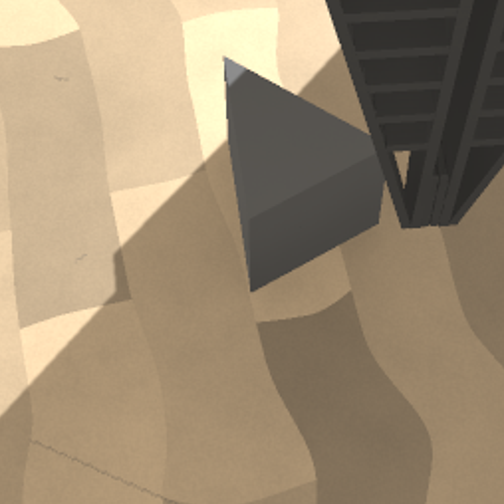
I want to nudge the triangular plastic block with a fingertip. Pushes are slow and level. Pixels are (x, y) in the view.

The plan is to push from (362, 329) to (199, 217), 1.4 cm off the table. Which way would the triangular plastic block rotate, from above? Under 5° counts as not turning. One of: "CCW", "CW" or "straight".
CW
